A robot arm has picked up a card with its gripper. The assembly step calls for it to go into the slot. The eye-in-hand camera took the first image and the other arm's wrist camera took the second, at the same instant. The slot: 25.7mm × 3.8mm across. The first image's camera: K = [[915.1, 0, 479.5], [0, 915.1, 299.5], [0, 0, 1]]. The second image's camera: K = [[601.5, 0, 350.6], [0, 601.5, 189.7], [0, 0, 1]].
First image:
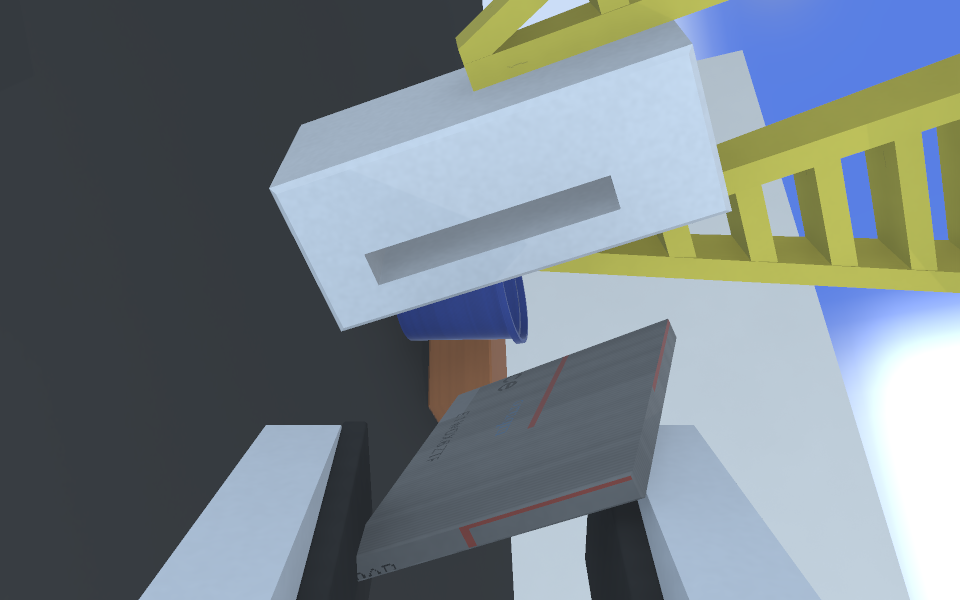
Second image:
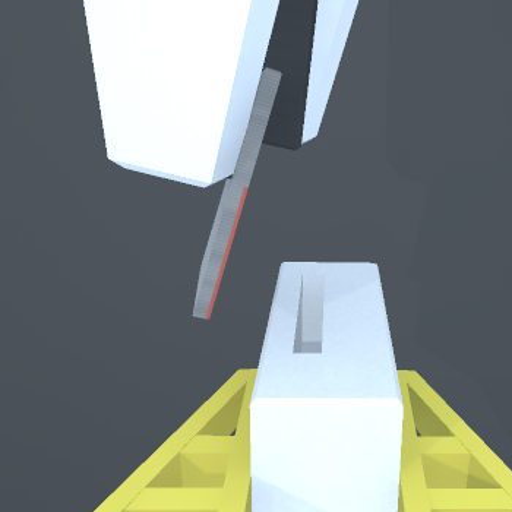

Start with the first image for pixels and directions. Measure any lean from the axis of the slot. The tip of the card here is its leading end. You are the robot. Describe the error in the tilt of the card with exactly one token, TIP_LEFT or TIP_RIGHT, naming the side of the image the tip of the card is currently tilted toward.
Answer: TIP_RIGHT
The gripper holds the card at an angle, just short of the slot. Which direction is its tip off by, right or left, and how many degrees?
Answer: Right, 14.0 degrees
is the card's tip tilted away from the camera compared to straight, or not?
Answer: yes
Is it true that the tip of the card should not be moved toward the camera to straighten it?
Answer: No
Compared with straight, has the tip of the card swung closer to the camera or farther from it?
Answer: farther
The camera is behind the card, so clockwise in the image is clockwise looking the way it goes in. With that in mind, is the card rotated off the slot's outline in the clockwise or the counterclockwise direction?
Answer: It's rotated off in the counterclockwise direction.
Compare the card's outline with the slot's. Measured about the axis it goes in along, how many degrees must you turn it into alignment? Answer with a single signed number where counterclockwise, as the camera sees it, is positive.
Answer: -8.6 degrees
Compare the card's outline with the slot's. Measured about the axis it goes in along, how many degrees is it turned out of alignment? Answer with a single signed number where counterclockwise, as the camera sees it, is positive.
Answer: +8.6 degrees
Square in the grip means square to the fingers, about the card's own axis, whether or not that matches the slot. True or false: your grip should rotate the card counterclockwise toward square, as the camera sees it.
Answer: False
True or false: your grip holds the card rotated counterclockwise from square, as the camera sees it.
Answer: True
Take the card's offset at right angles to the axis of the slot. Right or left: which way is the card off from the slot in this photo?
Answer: It's off to the right.
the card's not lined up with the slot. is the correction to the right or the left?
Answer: to the left
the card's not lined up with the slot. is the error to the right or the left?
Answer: to the right
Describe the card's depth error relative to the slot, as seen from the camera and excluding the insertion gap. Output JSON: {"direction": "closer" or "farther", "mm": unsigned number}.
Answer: {"direction": "farther", "mm": 14}
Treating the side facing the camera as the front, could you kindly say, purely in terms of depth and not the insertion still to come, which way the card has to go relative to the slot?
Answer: Toward the front
